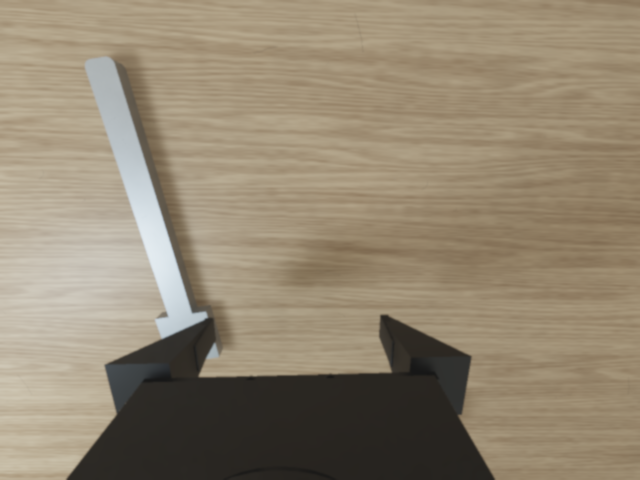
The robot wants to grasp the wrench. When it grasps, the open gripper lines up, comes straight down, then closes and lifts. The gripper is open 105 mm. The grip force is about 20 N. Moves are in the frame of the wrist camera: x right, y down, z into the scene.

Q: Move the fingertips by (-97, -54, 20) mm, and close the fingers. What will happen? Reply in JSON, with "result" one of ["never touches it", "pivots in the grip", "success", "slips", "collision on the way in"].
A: {"result": "success"}

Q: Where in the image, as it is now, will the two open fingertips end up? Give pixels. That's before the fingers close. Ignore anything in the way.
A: (88, 244) and (238, 242)

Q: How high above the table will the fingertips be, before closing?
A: 6 mm

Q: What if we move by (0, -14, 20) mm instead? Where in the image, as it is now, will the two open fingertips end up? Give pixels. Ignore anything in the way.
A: (225, 300) and (373, 298)

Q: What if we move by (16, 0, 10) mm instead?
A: (245, 324) and (399, 321)

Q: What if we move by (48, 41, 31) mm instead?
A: (295, 369) and (433, 366)
